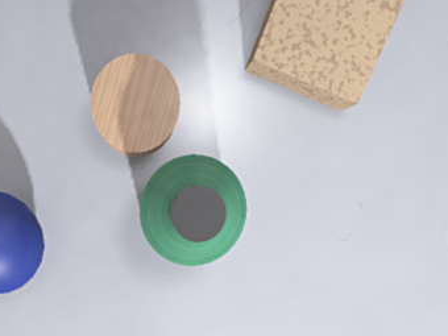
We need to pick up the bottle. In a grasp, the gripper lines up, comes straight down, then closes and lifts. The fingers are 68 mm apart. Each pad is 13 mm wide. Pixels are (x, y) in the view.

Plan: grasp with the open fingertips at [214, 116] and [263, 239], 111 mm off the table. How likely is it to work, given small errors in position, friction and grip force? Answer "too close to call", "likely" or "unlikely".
unlikely
